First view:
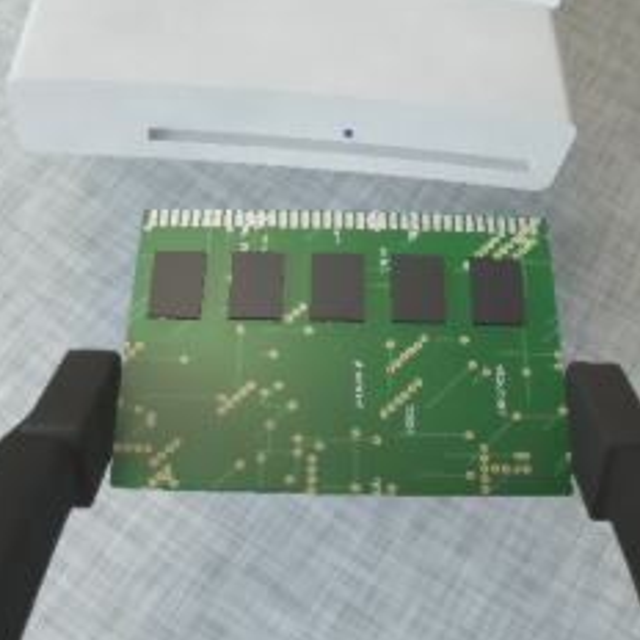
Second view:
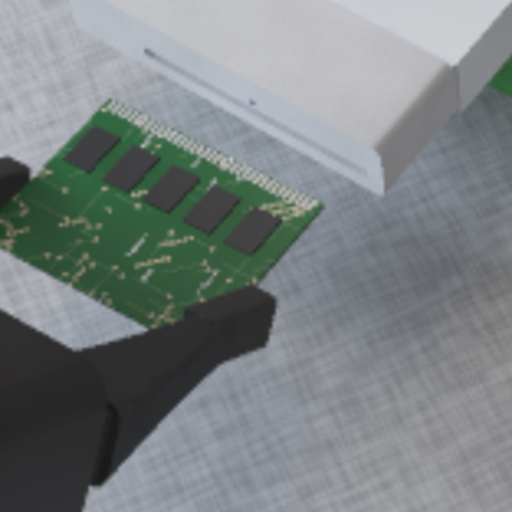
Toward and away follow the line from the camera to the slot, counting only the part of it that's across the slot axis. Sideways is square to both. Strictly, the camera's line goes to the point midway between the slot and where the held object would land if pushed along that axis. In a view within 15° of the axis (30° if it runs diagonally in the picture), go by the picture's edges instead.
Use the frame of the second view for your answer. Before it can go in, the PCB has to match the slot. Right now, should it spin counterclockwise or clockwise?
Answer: clockwise

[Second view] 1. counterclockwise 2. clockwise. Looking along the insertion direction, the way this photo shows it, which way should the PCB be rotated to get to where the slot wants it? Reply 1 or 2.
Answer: 2

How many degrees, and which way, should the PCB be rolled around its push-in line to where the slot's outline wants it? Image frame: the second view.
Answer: 6° clockwise.

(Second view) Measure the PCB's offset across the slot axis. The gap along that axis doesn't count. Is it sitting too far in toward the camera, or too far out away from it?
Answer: Too far in toward the camera

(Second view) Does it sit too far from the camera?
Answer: No.

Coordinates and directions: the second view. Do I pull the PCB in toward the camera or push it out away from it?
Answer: Push it out away from the camera, 1.4 mm.
